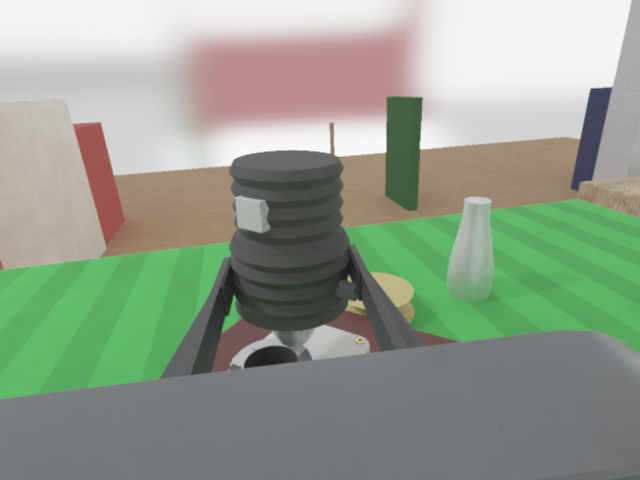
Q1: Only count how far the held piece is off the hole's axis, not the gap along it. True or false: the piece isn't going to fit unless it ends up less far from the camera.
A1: True
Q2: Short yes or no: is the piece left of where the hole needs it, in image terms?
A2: No
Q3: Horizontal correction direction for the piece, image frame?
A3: left
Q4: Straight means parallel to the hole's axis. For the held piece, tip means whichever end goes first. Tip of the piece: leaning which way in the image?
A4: Left
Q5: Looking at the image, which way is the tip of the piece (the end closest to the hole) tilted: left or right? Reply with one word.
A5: left
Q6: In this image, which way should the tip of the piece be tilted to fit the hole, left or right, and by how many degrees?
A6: Right, 2 degrees
